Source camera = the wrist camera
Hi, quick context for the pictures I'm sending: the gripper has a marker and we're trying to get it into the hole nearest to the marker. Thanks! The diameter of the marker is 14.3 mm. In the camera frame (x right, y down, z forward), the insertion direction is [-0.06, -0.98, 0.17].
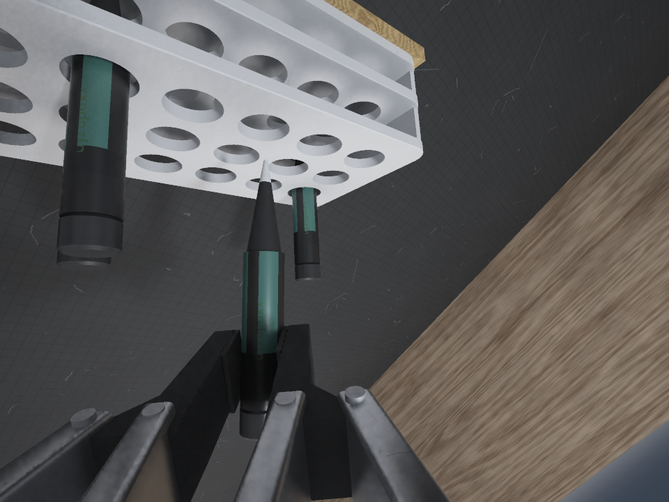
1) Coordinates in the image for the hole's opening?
[264, 128]
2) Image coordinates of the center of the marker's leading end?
[265, 160]
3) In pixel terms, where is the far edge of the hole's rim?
[264, 141]
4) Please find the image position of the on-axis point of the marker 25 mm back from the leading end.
[264, 228]
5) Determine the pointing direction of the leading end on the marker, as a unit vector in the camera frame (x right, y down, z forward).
[0.00, -0.99, 0.10]
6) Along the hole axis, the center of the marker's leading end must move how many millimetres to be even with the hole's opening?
14.6 mm
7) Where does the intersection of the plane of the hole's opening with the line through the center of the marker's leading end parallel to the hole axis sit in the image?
[264, 123]
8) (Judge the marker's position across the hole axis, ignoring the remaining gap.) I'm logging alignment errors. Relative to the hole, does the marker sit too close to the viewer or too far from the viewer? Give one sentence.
It sits too close to the viewer.
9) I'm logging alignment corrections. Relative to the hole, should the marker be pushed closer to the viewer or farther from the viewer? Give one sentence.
It should be pushed farther from the viewer.
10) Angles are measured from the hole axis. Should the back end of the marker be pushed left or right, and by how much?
Right, 2°
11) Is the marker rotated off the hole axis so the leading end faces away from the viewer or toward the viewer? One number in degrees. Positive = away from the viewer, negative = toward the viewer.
-4
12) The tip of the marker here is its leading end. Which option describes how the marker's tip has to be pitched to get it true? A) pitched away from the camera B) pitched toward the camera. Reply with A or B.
A
